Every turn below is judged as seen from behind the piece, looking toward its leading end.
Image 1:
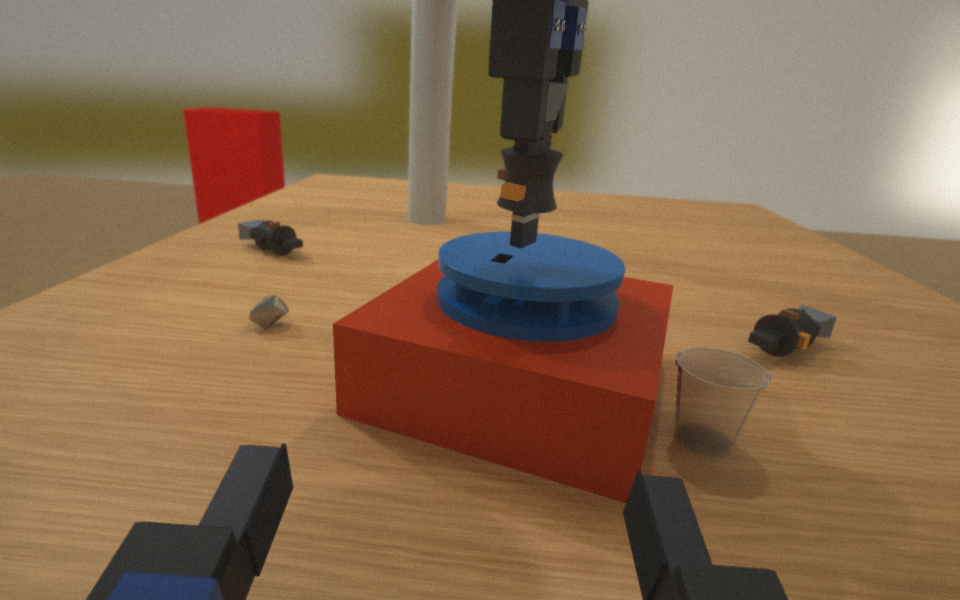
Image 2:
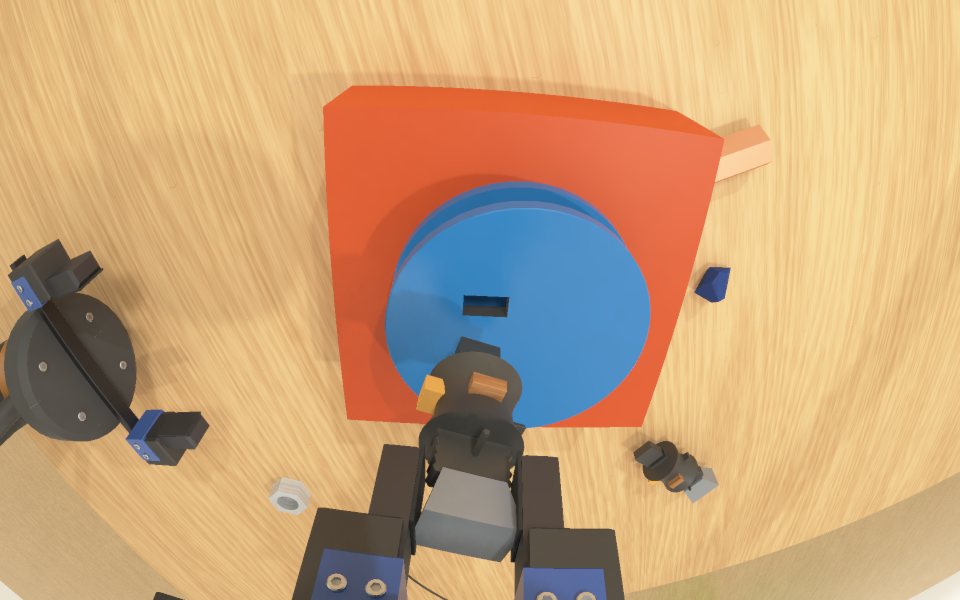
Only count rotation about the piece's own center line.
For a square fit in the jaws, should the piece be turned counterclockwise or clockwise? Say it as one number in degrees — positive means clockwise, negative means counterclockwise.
-15

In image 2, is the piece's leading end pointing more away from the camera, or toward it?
Away

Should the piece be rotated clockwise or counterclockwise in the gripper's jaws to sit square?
Counterclockwise
